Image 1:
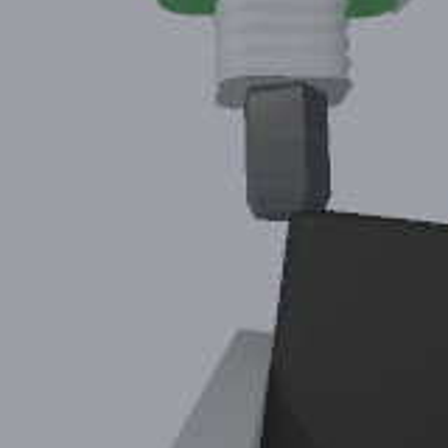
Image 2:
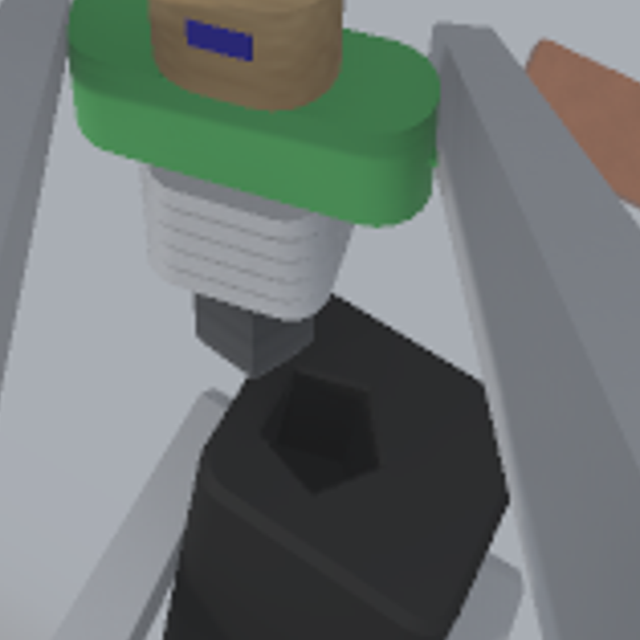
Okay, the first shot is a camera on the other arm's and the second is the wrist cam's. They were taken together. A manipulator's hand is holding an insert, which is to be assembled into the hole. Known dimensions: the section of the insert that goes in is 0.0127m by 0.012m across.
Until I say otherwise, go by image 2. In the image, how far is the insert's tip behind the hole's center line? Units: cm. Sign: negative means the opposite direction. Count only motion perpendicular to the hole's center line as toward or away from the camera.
+0.67

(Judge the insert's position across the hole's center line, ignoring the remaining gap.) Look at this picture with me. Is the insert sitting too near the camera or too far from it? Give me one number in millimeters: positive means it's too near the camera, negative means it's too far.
-6.7 mm

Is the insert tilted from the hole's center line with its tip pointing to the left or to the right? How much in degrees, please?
Right, 9 deg

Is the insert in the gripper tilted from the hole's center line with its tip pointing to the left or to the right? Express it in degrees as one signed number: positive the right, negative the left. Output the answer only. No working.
+9

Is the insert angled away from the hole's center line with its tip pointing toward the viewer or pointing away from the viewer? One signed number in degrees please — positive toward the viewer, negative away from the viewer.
+3

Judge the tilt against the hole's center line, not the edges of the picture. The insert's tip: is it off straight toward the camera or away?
Toward, by 3°.

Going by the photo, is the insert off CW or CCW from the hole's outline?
It's off 10° CCW.

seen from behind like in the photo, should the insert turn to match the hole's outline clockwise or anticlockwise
clockwise

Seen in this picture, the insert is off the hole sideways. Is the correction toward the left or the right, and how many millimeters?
Toward the right, 9.6 mm
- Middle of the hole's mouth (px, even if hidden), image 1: (362, 227)
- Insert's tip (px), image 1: (286, 215)
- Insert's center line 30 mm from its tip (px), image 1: (279, 19)
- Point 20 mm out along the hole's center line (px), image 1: (377, 89)
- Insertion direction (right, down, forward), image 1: [-0.12, 0.97, -0.20]
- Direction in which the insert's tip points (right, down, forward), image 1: [0.04, 0.97, -0.22]
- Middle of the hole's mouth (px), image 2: (323, 427)
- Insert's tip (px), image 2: (255, 337)
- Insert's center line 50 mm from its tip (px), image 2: (245, 17)
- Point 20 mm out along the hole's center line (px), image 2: (353, 335)
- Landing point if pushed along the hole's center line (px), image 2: (254, 341)
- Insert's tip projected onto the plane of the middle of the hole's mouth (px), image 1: (285, 222)

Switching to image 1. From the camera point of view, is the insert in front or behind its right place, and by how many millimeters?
Behind, 4.5 mm
